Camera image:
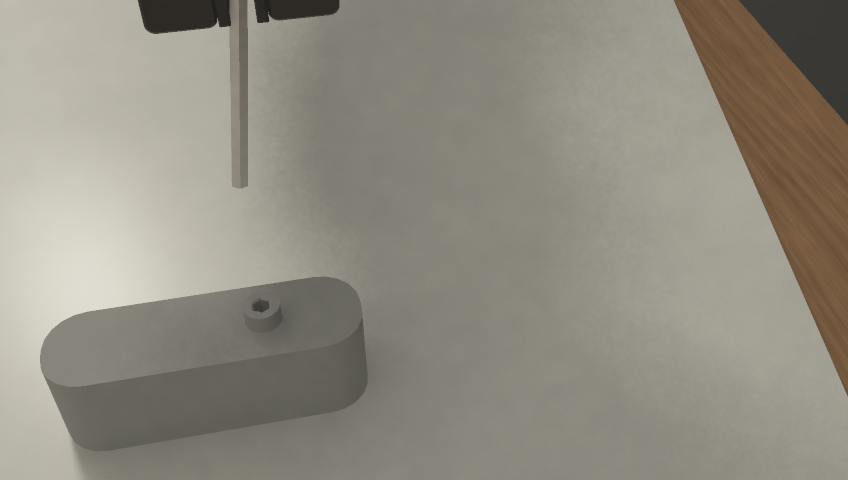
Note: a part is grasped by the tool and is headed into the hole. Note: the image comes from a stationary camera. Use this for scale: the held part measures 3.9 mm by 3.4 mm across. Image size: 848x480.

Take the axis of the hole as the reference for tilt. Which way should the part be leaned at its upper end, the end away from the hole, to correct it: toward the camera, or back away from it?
Toward the camera
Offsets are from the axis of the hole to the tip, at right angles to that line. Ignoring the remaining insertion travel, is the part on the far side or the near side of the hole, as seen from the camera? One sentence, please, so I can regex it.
It is on the far side.
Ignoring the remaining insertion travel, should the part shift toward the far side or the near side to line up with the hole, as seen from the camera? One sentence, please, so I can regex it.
It should shift toward the near side.
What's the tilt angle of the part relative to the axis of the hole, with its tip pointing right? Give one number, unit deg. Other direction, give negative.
-8
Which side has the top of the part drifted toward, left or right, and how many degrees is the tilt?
Right, 8°
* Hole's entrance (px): (261, 305)
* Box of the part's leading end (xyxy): [231, 180, 248, 189]
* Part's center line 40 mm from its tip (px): (238, 7)
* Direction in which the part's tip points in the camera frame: [-0.10, 0.81, 0.57]
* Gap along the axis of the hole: 31.0 mm
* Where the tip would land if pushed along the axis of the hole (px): (258, 285)
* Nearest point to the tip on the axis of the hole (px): (242, 203)
